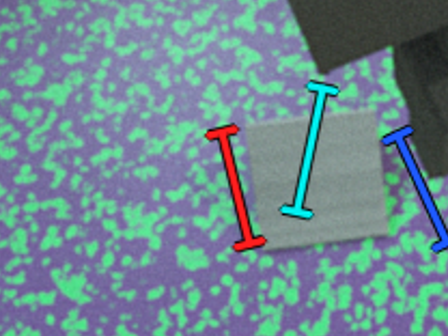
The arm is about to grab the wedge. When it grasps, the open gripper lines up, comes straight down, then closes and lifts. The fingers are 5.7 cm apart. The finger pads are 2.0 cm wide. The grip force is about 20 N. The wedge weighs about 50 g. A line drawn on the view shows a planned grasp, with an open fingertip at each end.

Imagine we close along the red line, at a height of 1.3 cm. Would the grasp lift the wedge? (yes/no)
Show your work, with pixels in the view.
Open fingertips: (222, 132) and (249, 243)
Way in: clear.
The fingers overlap it by 0.7 cm from their tips.
They meet a corner or a slope.
That's too steep for friction to hold.
Answer: no
